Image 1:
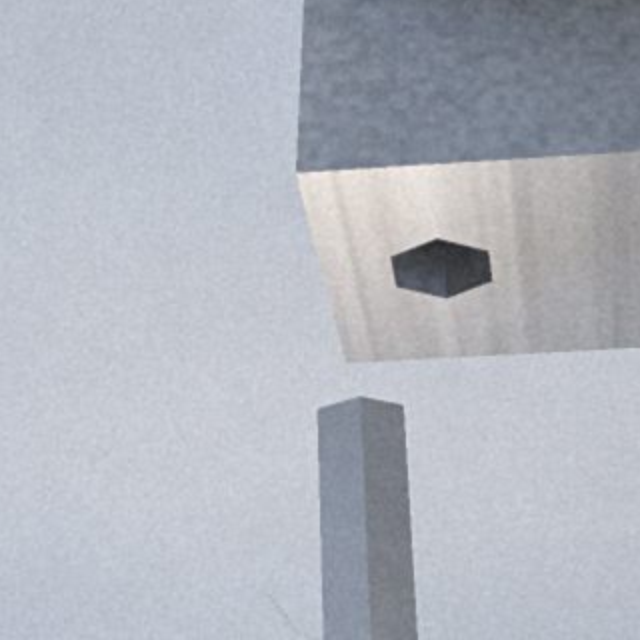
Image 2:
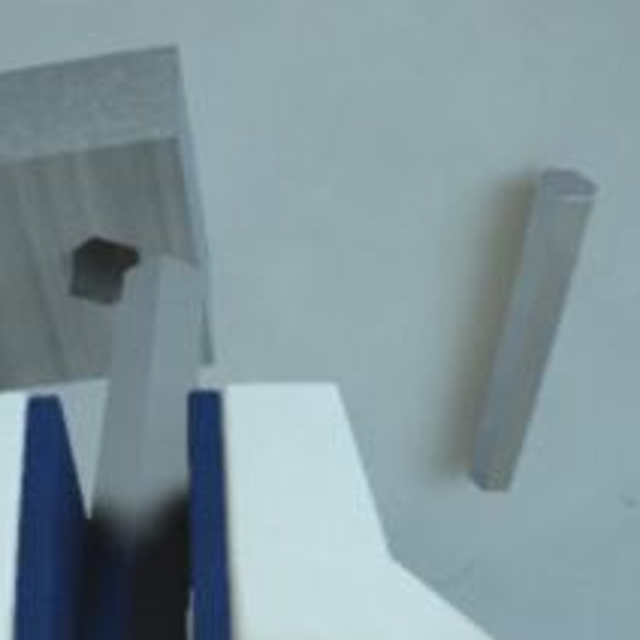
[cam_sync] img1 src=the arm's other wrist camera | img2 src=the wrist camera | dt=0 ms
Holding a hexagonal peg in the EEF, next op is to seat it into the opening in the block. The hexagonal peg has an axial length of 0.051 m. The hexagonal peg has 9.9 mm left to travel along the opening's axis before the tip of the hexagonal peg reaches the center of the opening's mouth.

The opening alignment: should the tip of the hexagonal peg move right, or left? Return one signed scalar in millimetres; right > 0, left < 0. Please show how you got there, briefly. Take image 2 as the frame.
Tip at (164, 287), opening at (102, 272)
Gap along the axis ≈ 9.9 mm
Pushed straight in, it lands at (164, 224)
Its miss has a component of 60.0 px right
Scale that way ≈ 10.38 px/mm
Offset = 60.0 / 10.38 = 5.8 mm
Answer: -5.8
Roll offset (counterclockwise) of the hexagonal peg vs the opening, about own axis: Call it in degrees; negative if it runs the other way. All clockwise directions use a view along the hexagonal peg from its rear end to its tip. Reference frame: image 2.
-6
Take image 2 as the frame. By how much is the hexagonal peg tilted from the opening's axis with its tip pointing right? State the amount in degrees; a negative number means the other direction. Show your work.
Tip at (164, 287)
30 mm back along its center line: (140, 546)
If it were straight, that would be at (164, 561)
The difference has a component of 25.1 px left
At about 14.91 px/mm, that's 25.1 / 14.91 = 1.7 mm
Its rear end leans asin(1.7 / 30) = 3° that way, so its tip points right
Answer: 3
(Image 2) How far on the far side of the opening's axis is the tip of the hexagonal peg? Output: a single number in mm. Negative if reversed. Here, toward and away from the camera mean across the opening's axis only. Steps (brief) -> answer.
Image 2: tip at (164, 287), opening at (102, 272)
Image 1: tip at (360, 415), opening at (441, 269)
Let g be the gap along the axis, d the offset away from image 2's camera, and s the offset to the right in image 2
s ≈ 5.8 mm
In image 2 it looks 1.0 mm out along the axis: 0.6 g + 0.8 d - 0.04 s = 1.0
In image 1 it looks 11.1 mm out along the axis: 0.84 g - 0.53 d - 0.07 s = 11.1
Solving: g = 10.0 mm, d = -5.9 mm
Answer: -5.9
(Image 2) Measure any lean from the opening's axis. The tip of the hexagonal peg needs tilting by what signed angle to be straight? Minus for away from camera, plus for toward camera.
+3°
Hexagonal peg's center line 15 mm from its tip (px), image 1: (369, 609)
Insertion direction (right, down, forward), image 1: [0.00, -0.77, 0.63]
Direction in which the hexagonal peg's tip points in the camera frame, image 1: [-0.05, -0.81, 0.59]
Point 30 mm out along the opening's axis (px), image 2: (86, 504)
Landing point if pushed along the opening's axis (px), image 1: (362, 304)
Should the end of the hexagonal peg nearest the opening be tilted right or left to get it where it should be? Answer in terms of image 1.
right
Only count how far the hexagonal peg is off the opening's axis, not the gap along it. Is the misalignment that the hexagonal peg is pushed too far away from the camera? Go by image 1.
Yes
